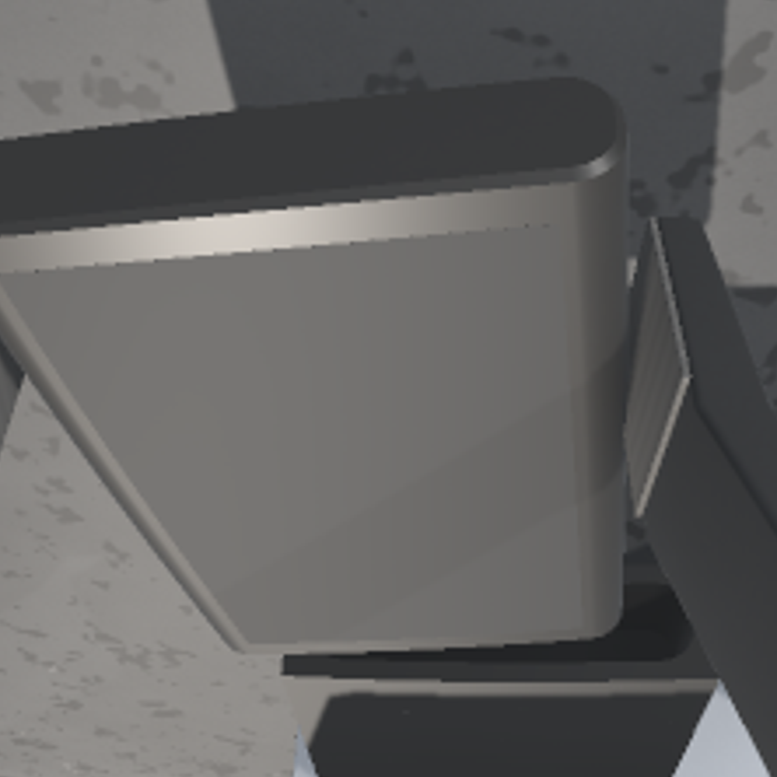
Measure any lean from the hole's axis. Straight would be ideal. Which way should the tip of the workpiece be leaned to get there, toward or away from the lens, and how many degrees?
Toward the lens, 4°

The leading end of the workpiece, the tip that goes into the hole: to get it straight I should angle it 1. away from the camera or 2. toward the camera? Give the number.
2

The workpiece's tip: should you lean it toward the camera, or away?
toward

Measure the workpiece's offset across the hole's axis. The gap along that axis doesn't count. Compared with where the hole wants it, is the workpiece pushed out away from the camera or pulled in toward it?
Pulled in

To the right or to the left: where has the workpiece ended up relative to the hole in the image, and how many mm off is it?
To the left, 12.1 mm

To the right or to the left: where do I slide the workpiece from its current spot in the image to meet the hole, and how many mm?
To the right, 12.1 mm

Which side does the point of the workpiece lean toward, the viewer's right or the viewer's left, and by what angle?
The viewer's right, 6°

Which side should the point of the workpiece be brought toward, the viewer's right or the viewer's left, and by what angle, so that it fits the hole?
The viewer's left, 6°

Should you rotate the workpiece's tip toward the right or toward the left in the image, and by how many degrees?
Toward the left, 6°

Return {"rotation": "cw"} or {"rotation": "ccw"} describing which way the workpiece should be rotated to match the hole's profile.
{"rotation": "cw"}

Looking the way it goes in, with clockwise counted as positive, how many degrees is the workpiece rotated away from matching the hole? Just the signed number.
-2

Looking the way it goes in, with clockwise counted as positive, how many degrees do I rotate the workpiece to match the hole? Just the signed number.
+2
